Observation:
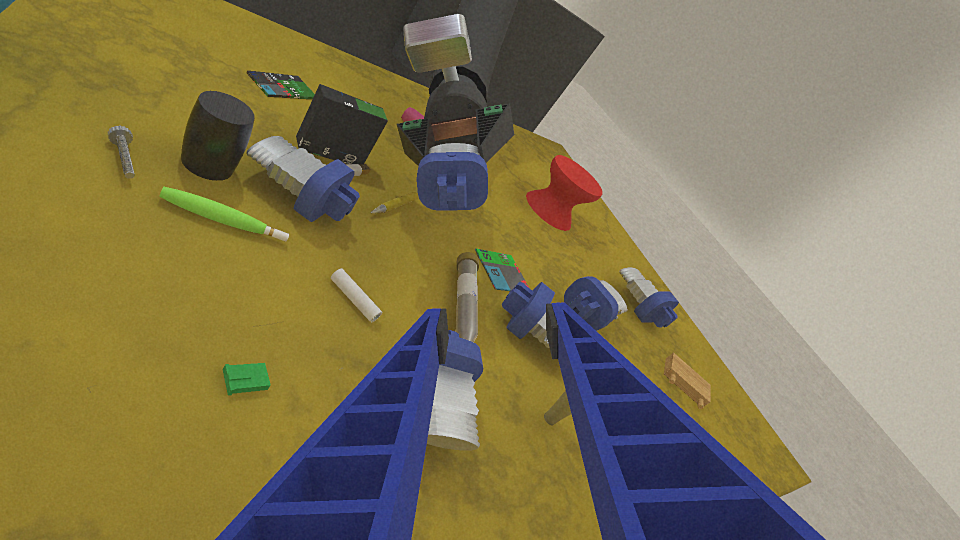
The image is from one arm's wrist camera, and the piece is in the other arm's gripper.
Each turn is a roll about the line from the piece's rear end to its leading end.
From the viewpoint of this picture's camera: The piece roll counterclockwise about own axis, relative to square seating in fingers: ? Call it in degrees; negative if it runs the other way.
-9.4
